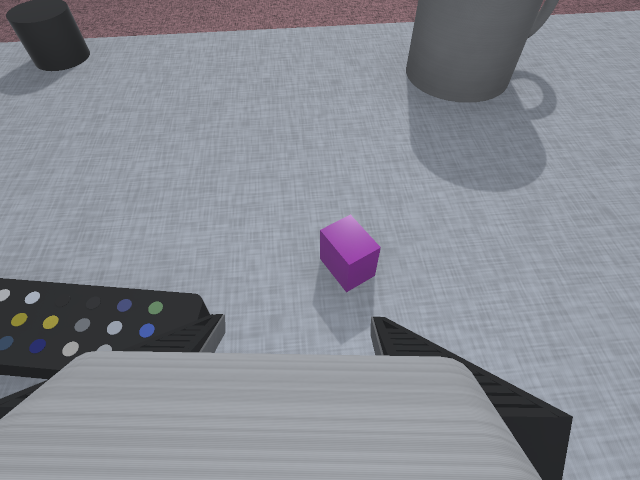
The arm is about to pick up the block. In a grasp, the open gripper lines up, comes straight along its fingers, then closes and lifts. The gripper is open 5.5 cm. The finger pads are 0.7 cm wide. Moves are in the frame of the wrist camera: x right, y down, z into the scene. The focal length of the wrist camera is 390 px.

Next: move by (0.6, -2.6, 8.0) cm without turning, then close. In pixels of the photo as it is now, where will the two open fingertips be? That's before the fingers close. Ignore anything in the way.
(268, 250) and (362, 251)

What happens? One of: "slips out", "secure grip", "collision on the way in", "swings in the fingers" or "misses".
collision on the way in

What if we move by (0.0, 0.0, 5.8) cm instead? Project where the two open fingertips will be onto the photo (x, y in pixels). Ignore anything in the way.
(252, 299) and (356, 301)

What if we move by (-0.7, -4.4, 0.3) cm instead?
(208, 206) and (350, 208)

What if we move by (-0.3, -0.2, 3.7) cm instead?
(237, 302) and (353, 304)

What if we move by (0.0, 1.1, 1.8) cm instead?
(235, 341) and (365, 343)

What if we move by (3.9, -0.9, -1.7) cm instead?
(328, 305) and (493, 308)

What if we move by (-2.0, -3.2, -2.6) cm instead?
(139, 238) and (315, 241)

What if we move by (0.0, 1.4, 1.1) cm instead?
(232, 352) and (367, 355)
